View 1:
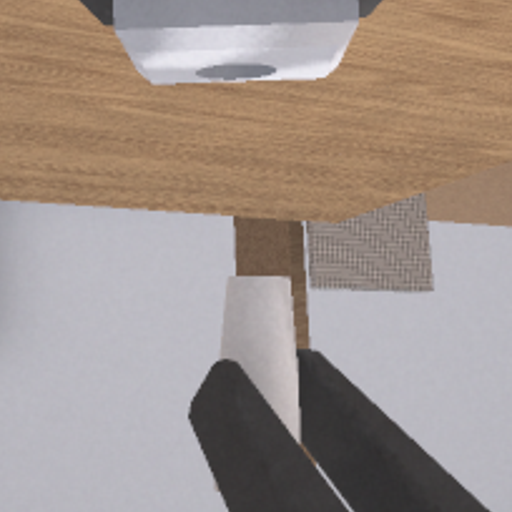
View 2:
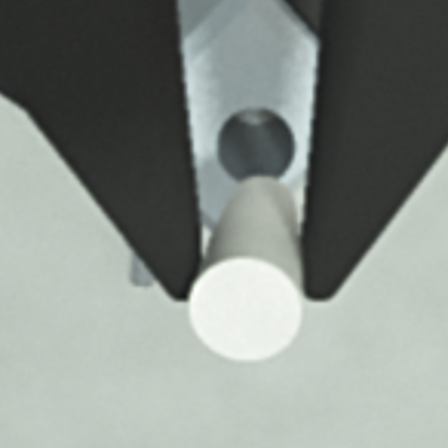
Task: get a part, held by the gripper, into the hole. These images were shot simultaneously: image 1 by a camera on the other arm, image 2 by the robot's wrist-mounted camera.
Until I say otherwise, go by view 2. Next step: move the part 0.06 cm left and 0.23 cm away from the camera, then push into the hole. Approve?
Not yet. Swing the part's rear end 4° right, pivoting on its tip. Then make that move, and slide it straight in.
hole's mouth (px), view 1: (236, 72)
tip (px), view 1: (258, 277)
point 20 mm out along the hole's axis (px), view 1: (241, 211)
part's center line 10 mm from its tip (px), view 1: (258, 349)
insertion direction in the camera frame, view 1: [-0.04, -1.00, 0.07]
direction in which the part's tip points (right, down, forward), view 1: [0.01, -0.99, 0.12]
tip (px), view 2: (262, 209)
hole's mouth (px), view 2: (256, 147)
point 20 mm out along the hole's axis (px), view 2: (257, 199)
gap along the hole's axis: 2.93 cm
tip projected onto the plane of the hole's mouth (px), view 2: (260, 131)
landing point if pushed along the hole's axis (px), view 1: (250, 69)

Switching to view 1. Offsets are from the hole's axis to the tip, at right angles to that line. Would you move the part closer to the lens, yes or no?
No
